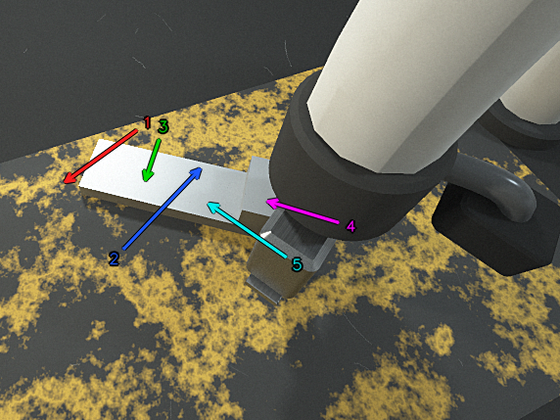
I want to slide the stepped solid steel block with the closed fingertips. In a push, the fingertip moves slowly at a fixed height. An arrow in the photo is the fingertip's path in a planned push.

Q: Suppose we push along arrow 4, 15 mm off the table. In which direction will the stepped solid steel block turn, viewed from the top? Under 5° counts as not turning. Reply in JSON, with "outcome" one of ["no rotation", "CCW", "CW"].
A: {"outcome": "no rotation"}
